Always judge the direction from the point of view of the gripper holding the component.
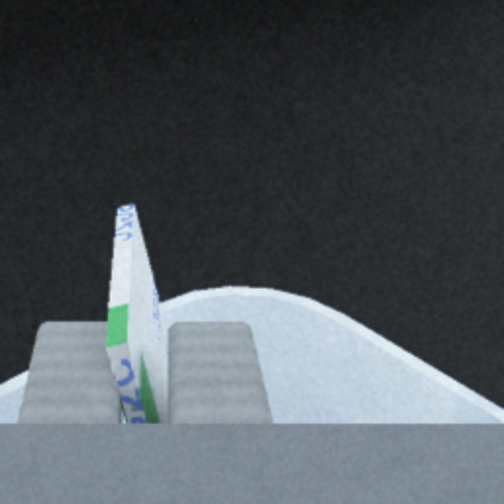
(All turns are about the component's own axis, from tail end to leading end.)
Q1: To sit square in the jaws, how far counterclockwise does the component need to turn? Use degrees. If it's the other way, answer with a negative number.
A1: -14
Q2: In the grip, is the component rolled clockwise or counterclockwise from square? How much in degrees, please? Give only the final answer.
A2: 14° counterclockwise
